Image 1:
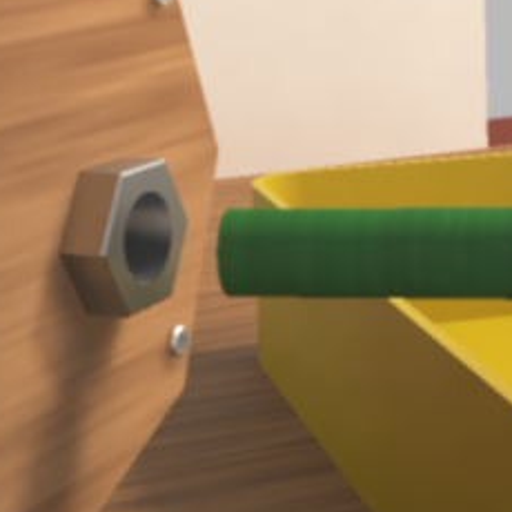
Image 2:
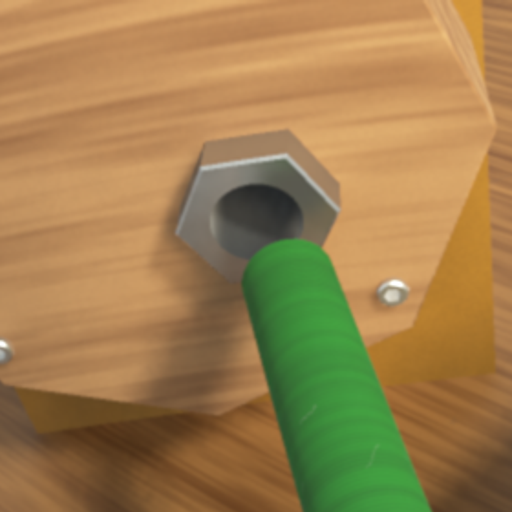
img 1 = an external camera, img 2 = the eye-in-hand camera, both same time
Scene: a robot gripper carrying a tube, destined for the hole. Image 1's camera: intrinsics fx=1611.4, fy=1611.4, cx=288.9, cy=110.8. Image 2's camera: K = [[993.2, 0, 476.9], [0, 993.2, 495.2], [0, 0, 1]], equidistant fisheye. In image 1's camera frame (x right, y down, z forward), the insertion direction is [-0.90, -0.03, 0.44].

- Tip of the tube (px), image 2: [287, 278]
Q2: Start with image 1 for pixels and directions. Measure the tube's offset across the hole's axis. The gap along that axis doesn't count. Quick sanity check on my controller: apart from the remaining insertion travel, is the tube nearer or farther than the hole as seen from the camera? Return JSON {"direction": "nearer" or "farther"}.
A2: {"direction": "farther"}
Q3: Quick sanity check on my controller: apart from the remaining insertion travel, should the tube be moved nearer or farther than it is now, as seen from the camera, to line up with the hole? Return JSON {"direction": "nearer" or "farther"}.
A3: {"direction": "nearer"}
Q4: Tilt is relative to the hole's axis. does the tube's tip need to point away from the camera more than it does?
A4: yes
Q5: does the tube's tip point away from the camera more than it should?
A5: no
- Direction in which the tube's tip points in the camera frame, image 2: [-0.32, -0.72, 0.62]
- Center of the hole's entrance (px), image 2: [256, 223]
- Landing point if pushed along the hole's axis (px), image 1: [164, 247]
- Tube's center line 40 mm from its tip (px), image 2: [359, 492]
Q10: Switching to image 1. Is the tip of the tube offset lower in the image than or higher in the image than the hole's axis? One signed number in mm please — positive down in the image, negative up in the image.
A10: 1.2
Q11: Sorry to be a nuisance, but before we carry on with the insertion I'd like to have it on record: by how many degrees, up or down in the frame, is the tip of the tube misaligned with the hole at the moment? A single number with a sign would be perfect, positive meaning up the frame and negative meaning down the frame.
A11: -4.1°
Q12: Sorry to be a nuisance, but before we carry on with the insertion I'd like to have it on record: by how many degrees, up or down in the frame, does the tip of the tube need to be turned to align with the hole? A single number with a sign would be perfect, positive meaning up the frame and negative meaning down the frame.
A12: +4.1°
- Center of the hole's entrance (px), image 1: [148, 237]
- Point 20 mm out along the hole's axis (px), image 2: [250, 313]
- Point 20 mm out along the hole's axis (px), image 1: [273, 247]
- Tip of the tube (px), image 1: [229, 252]
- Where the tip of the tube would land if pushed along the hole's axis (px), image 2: [289, 232]
